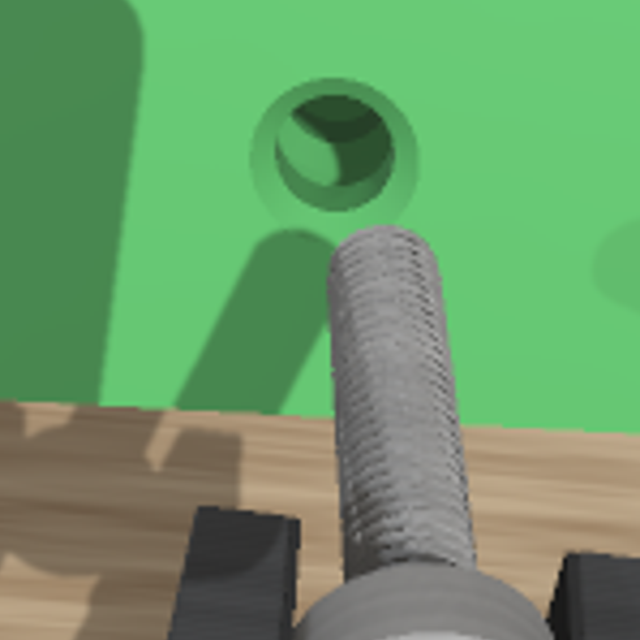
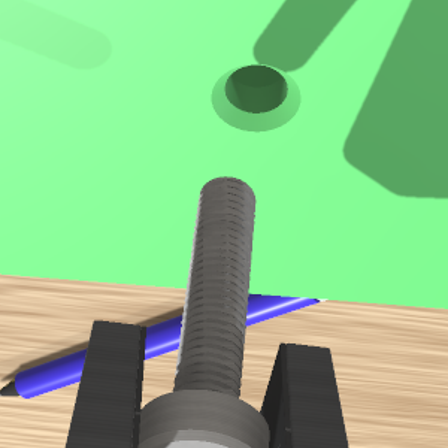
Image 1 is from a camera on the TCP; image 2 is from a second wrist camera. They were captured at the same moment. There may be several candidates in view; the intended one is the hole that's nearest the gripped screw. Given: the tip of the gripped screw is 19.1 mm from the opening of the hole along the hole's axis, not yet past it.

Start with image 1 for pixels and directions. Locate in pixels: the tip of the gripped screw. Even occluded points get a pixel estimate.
[383, 272]
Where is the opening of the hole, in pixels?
[334, 163]
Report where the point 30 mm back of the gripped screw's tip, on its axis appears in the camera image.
[409, 553]
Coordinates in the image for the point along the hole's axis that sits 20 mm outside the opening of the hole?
[332, 269]
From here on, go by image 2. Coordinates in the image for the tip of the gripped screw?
[227, 197]
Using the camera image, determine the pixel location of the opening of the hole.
[256, 99]
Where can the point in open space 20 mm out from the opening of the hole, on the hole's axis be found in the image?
[252, 206]
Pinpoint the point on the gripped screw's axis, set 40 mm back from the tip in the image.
[202, 433]
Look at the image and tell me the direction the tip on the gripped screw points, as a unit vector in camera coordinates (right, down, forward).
[0.07, -0.80, 0.59]
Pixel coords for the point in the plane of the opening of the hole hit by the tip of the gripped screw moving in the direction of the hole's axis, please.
[232, 95]
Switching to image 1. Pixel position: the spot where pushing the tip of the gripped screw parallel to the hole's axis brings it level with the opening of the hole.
[380, 170]
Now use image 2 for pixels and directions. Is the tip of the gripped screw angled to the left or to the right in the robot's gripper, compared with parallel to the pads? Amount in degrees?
Right, 4°
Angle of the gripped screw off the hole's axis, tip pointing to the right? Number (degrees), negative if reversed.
2
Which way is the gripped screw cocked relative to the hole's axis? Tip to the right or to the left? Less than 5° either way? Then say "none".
none
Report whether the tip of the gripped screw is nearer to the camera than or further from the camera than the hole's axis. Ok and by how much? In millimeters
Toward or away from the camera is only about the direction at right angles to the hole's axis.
Nearer, 0.6 mm
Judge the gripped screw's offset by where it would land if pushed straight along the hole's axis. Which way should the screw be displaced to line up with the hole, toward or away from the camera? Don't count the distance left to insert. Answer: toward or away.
away
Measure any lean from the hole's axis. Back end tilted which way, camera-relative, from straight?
Toward the camera.
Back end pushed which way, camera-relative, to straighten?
Away from the camera.
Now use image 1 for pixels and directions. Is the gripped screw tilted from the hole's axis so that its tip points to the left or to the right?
Left
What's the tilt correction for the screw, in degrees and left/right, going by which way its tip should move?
2° right
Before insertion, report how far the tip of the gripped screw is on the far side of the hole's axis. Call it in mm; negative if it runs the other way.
0.5
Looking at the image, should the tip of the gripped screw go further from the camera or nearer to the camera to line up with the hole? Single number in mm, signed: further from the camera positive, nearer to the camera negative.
-0.5
